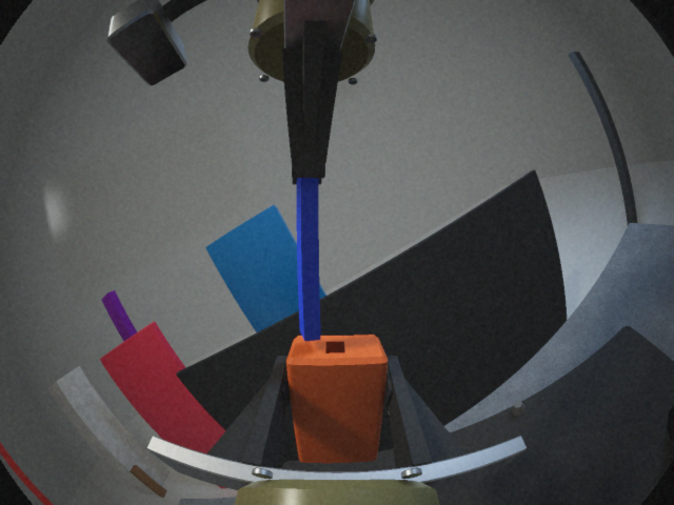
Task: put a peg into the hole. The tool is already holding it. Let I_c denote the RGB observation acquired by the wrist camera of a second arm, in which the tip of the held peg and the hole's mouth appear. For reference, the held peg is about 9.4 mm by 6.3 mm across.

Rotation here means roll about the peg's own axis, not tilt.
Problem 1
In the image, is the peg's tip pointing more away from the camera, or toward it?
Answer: Away
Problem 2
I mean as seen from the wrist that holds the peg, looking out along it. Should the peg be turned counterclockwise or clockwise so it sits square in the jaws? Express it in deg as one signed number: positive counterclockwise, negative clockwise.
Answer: -10
